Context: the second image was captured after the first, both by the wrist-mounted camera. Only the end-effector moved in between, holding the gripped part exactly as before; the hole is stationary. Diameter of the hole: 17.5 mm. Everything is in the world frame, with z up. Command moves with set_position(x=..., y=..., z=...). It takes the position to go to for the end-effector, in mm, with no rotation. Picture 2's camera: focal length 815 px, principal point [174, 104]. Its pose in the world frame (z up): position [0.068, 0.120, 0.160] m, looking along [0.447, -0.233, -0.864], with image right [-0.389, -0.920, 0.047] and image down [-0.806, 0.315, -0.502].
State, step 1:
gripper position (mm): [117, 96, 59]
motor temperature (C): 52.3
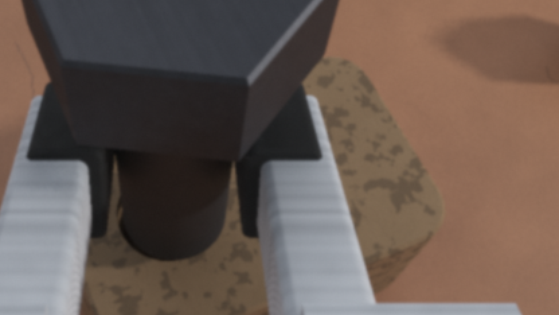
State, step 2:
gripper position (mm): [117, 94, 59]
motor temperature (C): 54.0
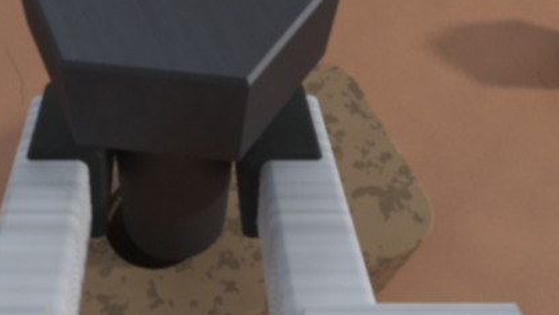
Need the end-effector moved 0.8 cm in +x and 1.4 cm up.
set_position(x=125, y=94, z=73)

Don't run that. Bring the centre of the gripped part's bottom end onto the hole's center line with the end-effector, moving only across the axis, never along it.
set_position(x=118, y=97, z=59)

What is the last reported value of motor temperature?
54.0 C
